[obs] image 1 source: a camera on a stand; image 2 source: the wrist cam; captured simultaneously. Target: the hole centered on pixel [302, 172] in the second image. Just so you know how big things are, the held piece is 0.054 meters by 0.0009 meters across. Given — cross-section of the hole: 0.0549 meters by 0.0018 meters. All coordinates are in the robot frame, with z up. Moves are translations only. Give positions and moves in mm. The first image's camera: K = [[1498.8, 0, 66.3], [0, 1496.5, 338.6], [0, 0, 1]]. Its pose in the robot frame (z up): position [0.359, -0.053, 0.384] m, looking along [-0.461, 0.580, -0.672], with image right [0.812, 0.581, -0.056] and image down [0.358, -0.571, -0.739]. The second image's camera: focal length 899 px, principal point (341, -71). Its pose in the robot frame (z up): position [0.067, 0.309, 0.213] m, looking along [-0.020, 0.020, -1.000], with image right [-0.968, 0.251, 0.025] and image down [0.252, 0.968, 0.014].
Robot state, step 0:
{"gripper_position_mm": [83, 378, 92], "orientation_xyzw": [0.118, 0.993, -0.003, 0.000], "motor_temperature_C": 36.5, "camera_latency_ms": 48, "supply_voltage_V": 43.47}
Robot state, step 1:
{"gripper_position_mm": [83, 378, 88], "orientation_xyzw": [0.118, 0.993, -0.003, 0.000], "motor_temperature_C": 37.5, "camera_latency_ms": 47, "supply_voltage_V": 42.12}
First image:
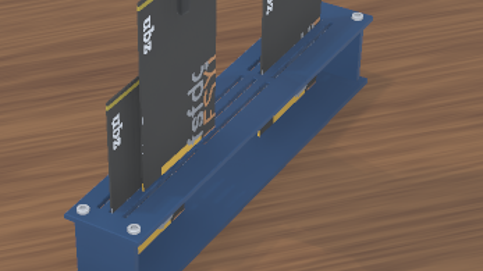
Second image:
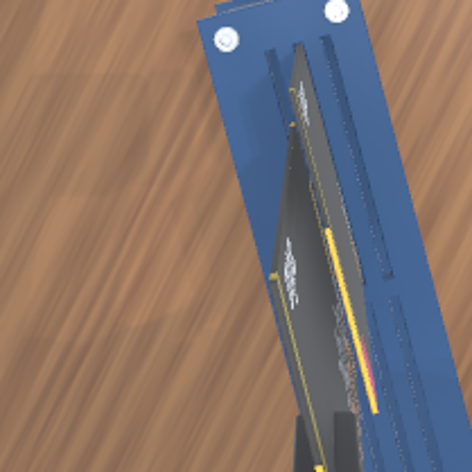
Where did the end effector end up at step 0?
[83, 378, 92]
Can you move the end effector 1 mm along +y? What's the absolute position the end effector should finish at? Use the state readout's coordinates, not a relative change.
[83, 379, 88]
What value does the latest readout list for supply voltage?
42.12 V
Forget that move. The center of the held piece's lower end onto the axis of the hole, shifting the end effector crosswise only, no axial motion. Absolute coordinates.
[84, 363, 88]
